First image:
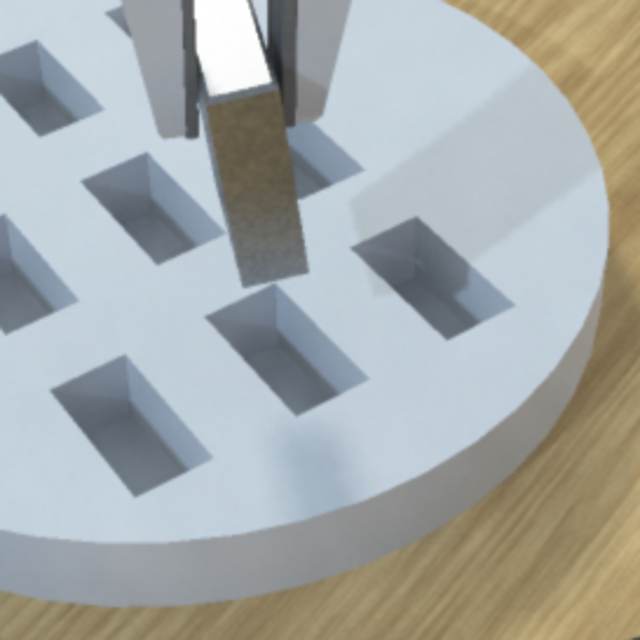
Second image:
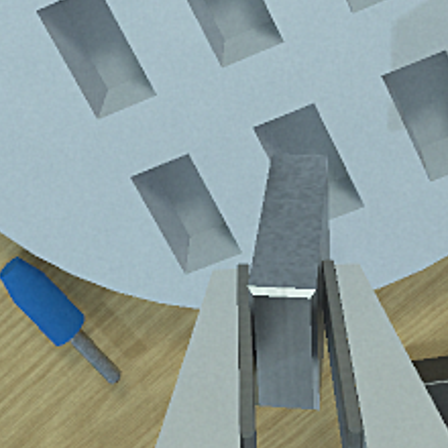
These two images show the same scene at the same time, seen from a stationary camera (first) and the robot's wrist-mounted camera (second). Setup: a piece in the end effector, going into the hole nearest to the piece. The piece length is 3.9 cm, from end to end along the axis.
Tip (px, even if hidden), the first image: x=262, y=231
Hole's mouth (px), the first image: x=285, y=347
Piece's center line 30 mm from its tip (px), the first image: x=234, y=86
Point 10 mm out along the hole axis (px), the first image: x=283, y=302
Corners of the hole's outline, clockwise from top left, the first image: x=204, y=316, x=275, y=282, x=370, y=379, x=296, y=416
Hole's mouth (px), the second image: x=309, y=167
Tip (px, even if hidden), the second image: x=301, y=205
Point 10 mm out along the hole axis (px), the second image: x=311, y=193
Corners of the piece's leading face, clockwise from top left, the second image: x=277, y=155, x=323, y=156, x=325, y=253, x=281, y=251
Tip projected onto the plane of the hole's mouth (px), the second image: x=298, y=148
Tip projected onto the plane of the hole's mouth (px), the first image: x=266, y=329
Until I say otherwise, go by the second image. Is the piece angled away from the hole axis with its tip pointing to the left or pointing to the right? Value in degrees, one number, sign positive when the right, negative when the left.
+6
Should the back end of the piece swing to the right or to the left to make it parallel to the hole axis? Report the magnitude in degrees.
Right, 6 degrees
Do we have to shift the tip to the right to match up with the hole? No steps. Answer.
Yes
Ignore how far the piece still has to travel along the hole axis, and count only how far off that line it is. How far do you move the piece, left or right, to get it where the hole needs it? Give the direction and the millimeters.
2 mm right
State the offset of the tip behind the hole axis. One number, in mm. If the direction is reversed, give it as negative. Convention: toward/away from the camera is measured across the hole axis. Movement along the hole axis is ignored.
-5
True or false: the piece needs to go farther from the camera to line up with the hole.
True
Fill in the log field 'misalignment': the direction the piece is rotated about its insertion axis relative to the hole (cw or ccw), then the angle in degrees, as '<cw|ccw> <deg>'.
cw 22
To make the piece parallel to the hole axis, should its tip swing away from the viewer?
Yes
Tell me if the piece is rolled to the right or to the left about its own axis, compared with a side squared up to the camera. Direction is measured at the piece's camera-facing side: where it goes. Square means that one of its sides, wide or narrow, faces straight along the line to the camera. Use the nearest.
Left
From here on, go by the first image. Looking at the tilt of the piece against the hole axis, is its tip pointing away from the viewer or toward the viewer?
Away
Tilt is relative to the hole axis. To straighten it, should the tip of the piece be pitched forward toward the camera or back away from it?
The tip should be pitched forward toward the camera.
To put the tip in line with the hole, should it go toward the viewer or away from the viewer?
Toward
